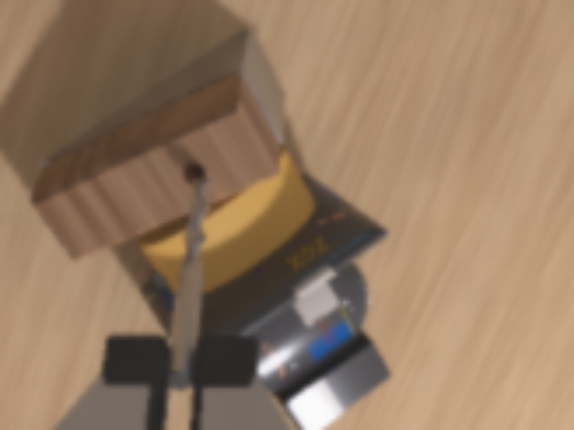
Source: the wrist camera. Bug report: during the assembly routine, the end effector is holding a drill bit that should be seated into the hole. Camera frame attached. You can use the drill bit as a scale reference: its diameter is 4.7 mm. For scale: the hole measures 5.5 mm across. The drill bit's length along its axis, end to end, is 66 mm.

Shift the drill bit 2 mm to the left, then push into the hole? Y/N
Yes. It's already straight, so go ahead.

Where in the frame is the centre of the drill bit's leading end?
(202, 181)

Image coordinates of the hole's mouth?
(193, 174)

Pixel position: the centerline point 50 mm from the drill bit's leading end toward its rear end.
(185, 321)

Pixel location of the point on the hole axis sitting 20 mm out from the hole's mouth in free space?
(187, 221)

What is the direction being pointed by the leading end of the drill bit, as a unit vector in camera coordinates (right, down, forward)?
[0.02, -0.60, 0.80]

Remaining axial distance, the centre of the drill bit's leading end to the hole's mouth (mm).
2 mm

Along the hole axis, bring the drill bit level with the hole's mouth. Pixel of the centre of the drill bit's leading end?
(203, 176)
